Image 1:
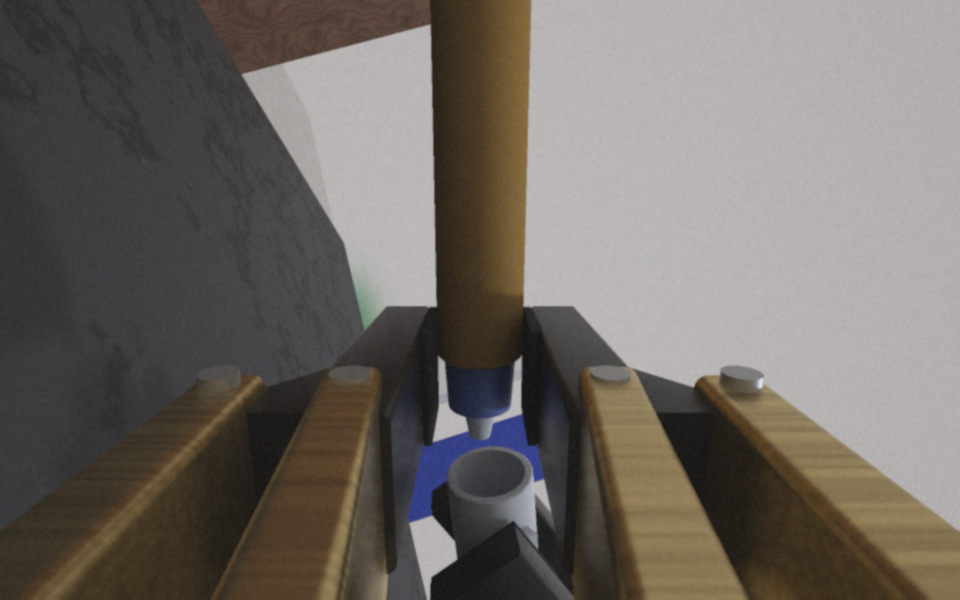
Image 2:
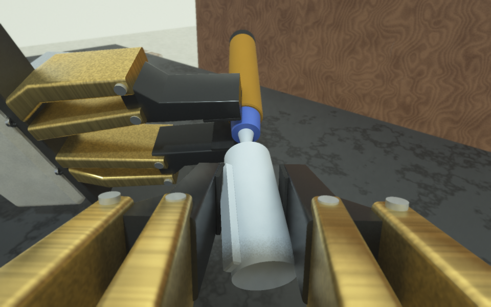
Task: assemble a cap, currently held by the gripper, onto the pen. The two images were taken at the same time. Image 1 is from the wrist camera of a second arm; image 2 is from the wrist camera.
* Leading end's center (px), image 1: (489, 472)
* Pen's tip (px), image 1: (479, 434)
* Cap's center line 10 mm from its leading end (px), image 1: (492, 508)
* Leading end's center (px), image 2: (247, 158)
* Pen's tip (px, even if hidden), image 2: (246, 145)
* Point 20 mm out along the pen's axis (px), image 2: (247, 183)
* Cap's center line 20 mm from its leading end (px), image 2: (253, 197)
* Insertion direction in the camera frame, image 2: [-0.03, -0.75, 0.67]
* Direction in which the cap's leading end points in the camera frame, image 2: [-0.10, -0.68, 0.73]
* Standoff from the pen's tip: 9.1 mm
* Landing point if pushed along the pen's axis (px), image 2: (246, 142)
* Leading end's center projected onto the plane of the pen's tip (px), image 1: (489, 434)

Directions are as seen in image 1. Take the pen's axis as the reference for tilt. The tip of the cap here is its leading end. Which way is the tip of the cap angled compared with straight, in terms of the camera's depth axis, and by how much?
Toward the camera, 5°

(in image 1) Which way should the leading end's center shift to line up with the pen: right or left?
Left

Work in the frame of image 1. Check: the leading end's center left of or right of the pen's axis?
Right

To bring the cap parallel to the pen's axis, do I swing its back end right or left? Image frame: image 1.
Left

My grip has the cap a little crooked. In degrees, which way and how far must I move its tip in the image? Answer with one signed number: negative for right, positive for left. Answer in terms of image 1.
-5°

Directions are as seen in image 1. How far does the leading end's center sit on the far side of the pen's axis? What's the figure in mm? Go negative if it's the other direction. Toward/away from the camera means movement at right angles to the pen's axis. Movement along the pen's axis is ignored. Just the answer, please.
0.3
